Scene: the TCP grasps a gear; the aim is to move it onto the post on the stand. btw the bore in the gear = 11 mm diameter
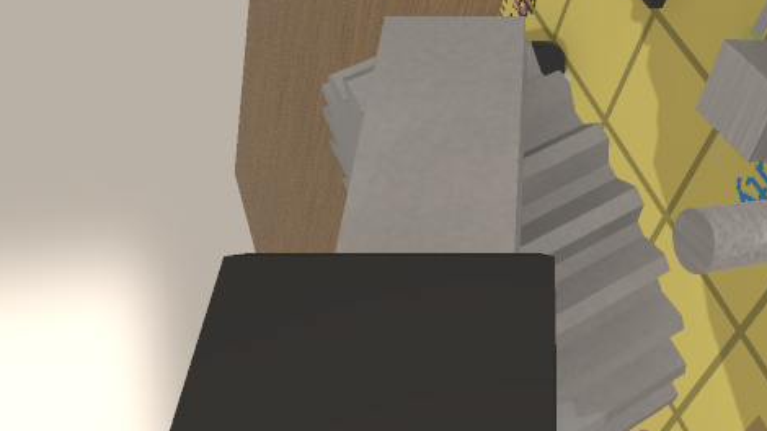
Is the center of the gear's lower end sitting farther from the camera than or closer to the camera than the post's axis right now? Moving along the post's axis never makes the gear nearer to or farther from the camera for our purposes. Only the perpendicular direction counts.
closer
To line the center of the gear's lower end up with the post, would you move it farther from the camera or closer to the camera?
farther
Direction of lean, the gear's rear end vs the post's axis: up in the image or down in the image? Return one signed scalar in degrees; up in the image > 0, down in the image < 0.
-20
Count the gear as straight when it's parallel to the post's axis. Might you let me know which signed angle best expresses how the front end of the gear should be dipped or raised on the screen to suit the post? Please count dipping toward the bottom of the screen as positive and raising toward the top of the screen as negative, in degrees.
+20°
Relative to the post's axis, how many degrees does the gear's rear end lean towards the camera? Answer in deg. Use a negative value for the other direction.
-9
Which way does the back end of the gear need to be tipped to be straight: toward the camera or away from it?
The back end needs to be tipped toward the camera.
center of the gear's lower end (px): (551, 221)
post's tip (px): (692, 241)
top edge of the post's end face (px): (688, 208)
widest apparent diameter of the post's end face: 66 px
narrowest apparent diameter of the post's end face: 41 px
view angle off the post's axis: 52°
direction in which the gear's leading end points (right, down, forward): [0.83, -0.43, 0.35]
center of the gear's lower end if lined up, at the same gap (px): (551, 260)
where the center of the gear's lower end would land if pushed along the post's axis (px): (693, 205)
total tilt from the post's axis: 21°
